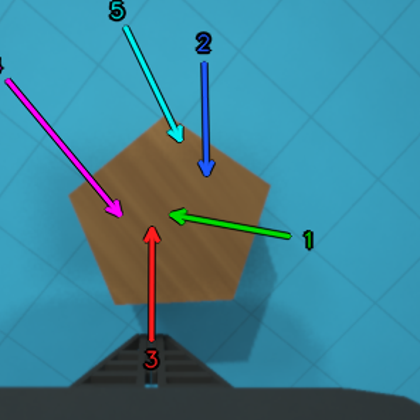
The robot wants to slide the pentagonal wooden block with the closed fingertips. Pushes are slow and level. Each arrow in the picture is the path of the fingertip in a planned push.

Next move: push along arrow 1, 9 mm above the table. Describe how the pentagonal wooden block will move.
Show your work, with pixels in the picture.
The push goes from [288, 236] to [172, 214].
In the picture, it goes mostly left.
The center of mass is at [168, 214].
The push's line passes through the center of mass.
Pushing left, through the center of mass, slides it with almost no turn.
Answer: It slides along with almost no turn.
